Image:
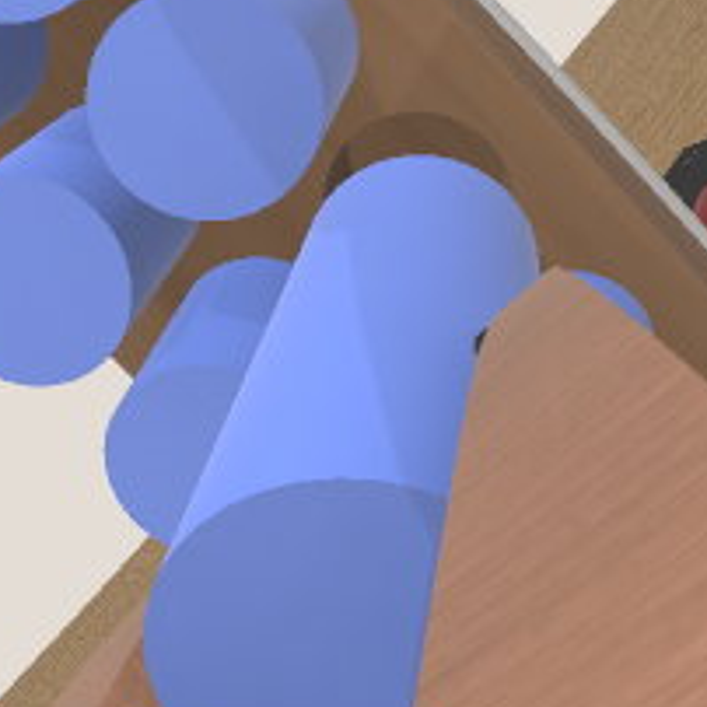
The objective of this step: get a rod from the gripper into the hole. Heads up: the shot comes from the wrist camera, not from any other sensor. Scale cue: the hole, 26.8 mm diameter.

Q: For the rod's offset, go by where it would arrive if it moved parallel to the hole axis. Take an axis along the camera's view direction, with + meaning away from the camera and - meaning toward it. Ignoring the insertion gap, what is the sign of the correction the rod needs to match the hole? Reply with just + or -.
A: +
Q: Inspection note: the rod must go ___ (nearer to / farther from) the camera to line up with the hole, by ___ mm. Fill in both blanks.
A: Farther from, 3.5 mm
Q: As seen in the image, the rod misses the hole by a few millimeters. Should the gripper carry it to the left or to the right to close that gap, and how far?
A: To the left, 1.6 mm
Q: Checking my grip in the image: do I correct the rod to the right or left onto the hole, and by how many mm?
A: Left, 1.6 mm
